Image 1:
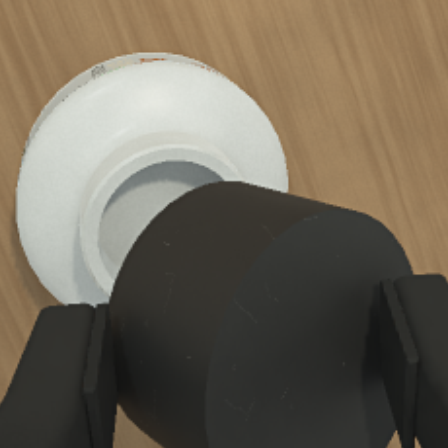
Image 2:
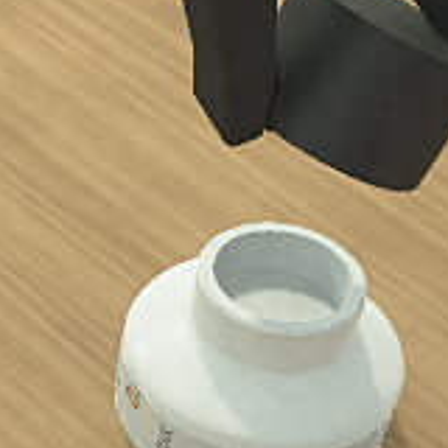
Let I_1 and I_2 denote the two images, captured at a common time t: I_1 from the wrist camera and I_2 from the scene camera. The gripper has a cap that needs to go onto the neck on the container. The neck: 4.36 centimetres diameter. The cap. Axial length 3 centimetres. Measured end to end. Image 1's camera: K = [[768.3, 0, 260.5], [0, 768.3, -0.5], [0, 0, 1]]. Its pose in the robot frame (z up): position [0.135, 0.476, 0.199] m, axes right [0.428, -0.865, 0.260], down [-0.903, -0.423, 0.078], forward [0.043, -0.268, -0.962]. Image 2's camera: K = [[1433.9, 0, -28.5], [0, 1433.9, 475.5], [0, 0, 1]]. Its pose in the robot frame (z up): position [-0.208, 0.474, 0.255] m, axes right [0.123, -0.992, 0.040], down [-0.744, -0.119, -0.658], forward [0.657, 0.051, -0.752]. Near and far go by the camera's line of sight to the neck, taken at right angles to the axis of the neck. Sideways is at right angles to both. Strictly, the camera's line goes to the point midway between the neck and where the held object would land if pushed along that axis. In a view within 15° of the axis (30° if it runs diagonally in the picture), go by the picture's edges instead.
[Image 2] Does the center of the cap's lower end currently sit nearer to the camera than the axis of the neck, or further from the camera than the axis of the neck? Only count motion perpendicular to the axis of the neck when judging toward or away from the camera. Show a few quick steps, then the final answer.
Image 2: leading end at [326, 135], neck at [282, 274]
Image 1: leading end at [215, 307], neck at [171, 231]
Let g be the gap along the axis, d the offset away from image 2's camera, and s the offset to the right in image 2
s ≈ 1.5 mm
In image 2 it looks 33.8 mm out along the axis: 0.78 g + 0.63 d = 33.8
In image 1 it looks 2.3 mm across the axis (right is positive): 0.84 d + 0.54 s = 2.3
Solving: g = 41.9 mm, d = 1.8 mm
Final answer: Further
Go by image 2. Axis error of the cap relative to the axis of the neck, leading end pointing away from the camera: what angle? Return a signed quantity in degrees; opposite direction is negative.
-20
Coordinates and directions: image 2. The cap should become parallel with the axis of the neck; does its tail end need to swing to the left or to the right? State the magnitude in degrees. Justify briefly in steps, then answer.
Leading end at [326, 135]
30 mm back along its center line: [398, 18]
If it were straight, that would be at [357, 20]
The difference has a component of 39.5 px to the right
At about 4.6 px/mm, that's 39.5 / 4.6 = 8.6 mm
Its tail end leans asin(8.6 / 30) = 17° that way, so its leading end points to the left
Final answer: 17° left
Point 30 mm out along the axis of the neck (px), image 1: [193, 284]
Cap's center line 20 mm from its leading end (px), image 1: [284, 340]
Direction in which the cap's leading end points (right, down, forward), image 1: [-0.64, 0.02, 0.77]
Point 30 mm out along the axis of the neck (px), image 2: [307, 179]
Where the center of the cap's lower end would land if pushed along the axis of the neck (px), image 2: [289, 271]
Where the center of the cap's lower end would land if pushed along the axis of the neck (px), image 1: [181, 228]
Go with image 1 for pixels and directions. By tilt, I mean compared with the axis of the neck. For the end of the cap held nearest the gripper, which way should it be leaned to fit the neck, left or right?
left
